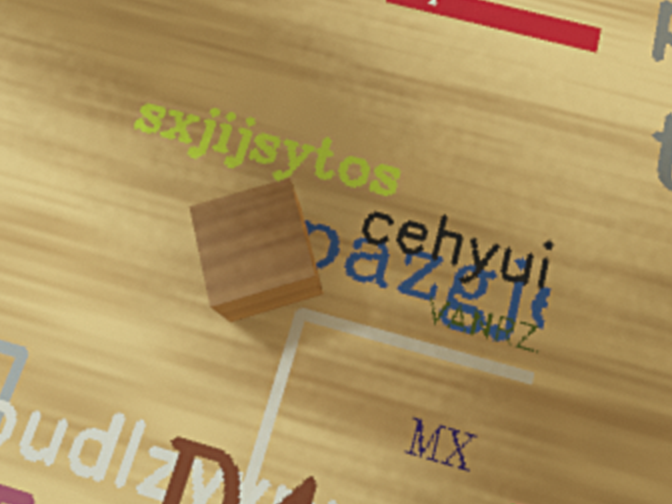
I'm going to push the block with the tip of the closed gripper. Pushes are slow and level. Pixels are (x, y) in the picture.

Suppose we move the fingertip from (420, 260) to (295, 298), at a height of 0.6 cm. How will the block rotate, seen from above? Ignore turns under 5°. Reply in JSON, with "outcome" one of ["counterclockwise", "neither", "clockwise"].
{"outcome": "clockwise"}
